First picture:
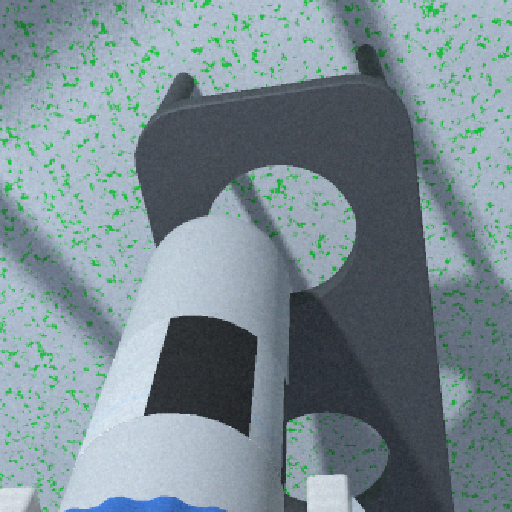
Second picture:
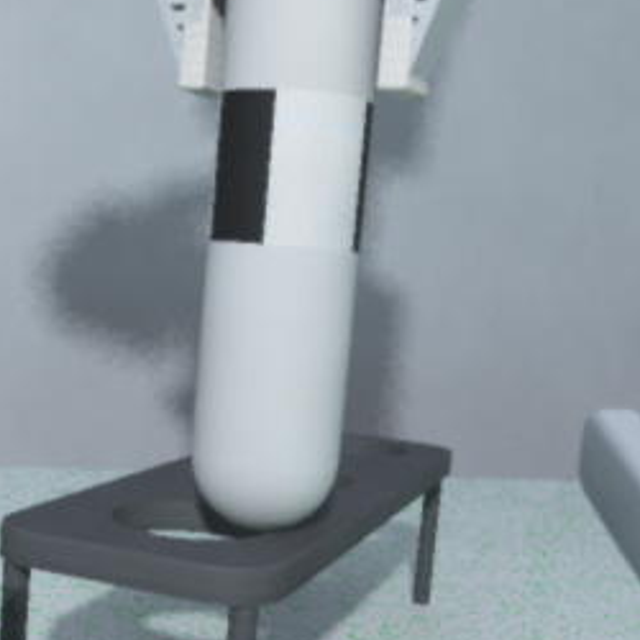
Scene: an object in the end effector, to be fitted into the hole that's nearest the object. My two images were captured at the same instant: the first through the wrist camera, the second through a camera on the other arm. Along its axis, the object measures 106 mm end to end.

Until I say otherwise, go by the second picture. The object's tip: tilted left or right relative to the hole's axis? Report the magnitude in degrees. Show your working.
Tip at (258, 526)
50 mm back along its center line: (281, 261)
If it were straight, that would be at (281, 261)
The difference has a component of 0.1 px right
At about 5.42 px/mm, that's 0.1 / 5.42 = 0.0 mm
Its rear end leans asin(0.0 / 50) = 0° that way
=> 0 deg
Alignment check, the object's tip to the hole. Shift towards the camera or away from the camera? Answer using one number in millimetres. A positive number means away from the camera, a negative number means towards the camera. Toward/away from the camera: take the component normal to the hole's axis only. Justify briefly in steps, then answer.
The second picture: tip at (258, 526), hole at (192, 518)
The first picture: tip at (223, 259), hole at (281, 238)
Let g be the gap along the axis, d the offset away from the second picture's camera, and s the offset to the right in the second picture
s ≈ 12.8 mm
In the second picture it looks -0.4 mm out along the axis: 0.97 g + 0.22 d - 0.01 s = -0.4
In the first picture it looks 4.9 mm out along the axis: 0.38 g + 0.77 d + 0.51 s = 4.9
Solving: g = 0.2 mm, d = -2.2 mm
=> 2.2
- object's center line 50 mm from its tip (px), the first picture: (199, 386)
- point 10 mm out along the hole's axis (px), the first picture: (280, 258)
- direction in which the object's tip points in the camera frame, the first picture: [-0.04, -0.47, 0.88]
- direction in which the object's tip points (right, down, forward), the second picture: [-0.08, 0.99, 0.13]
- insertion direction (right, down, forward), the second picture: [-0.08, 0.99, 0.13]
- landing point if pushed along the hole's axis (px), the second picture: (258, 527)
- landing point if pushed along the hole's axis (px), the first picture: (223, 258)
